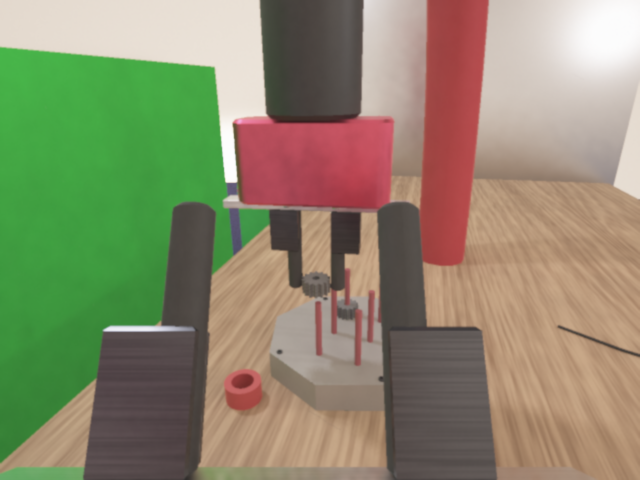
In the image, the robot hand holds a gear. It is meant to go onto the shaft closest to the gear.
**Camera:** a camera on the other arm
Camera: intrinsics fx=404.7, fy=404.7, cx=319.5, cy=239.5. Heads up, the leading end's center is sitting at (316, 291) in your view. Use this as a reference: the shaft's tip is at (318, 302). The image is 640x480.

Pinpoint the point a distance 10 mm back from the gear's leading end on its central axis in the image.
(316, 279)
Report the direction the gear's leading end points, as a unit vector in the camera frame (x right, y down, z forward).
[0.03, 0.92, 0.40]
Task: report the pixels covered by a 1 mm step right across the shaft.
1.3
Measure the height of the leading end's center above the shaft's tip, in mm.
10.4 mm
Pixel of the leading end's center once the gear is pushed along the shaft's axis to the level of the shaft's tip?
(316, 303)
